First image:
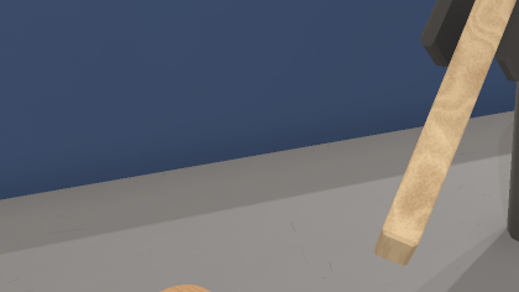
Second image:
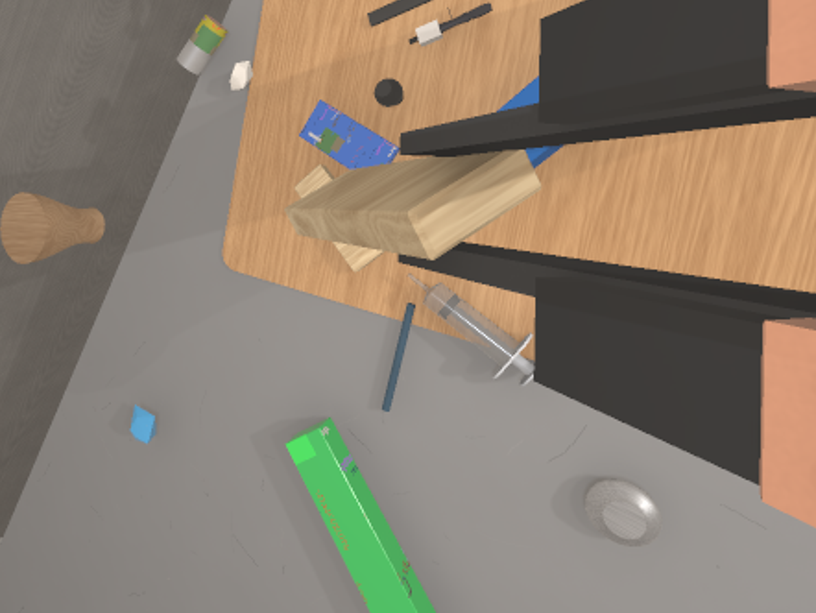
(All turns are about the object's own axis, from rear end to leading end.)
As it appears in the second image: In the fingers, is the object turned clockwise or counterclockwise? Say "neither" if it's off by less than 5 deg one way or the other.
Counterclockwise

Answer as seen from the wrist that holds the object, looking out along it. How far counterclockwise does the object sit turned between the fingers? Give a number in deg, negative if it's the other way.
30

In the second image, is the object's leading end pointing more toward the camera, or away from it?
Away

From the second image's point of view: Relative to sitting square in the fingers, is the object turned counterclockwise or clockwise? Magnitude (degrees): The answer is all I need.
30 deg counterclockwise

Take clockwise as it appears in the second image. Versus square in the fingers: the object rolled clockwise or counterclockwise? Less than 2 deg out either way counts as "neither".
Counterclockwise
